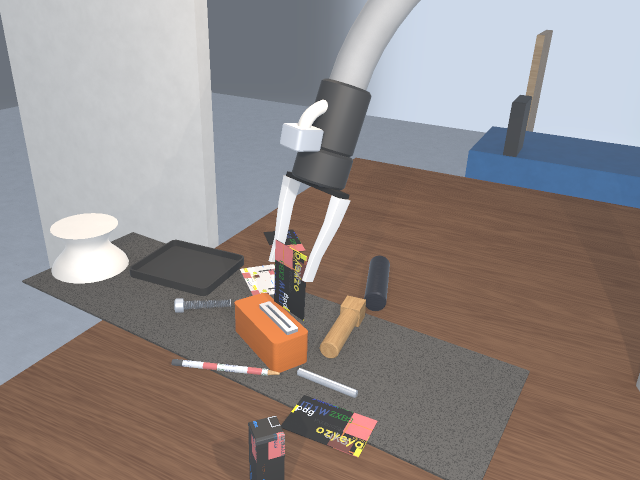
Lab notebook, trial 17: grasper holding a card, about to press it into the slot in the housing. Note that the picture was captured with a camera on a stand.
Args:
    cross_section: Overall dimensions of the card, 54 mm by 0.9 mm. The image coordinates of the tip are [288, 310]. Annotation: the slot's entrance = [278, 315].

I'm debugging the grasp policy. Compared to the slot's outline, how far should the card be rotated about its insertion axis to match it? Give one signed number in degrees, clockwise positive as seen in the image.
10°
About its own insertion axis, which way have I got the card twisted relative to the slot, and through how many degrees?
Counterclockwise, through 10 degrees.
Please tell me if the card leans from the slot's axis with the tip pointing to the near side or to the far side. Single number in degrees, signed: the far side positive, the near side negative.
1
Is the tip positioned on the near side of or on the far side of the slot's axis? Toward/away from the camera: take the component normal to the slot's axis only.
far side
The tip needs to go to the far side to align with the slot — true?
no
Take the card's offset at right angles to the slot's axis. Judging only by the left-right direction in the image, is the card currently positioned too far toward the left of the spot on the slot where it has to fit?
No
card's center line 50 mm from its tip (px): [289, 275]
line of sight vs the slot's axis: 57°
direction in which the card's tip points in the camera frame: [-0.06, 0.89, 0.45]
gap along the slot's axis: 2 mm
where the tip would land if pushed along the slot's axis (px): [288, 312]
